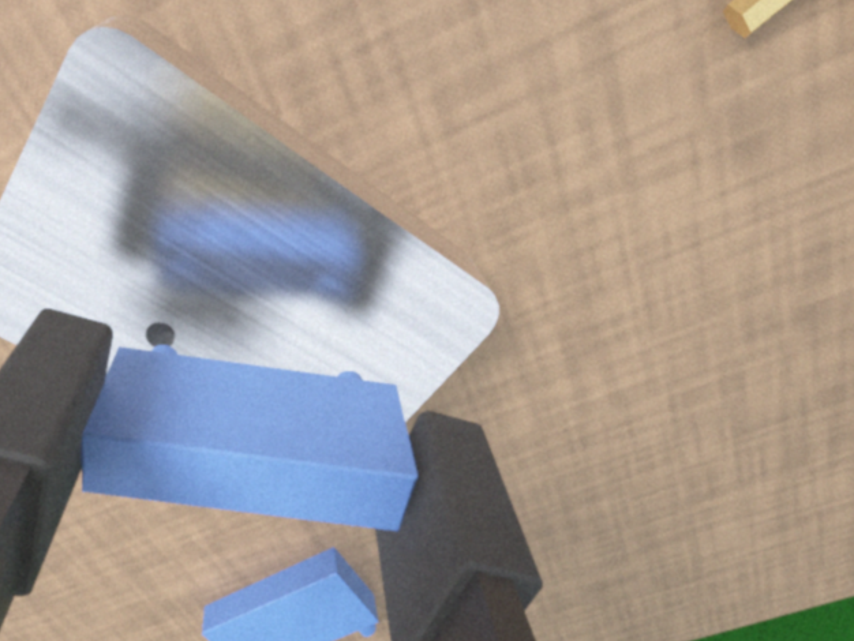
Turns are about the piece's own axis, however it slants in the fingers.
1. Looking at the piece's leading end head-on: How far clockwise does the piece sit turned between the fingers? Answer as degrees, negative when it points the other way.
8

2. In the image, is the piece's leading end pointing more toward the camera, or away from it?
away

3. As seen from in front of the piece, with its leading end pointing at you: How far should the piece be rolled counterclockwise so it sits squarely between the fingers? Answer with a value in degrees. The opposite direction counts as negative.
8

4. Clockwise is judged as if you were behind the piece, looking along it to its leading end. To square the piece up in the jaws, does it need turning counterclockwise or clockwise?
clockwise

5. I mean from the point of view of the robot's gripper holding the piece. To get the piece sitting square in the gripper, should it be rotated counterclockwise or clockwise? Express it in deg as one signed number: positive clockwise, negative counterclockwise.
8
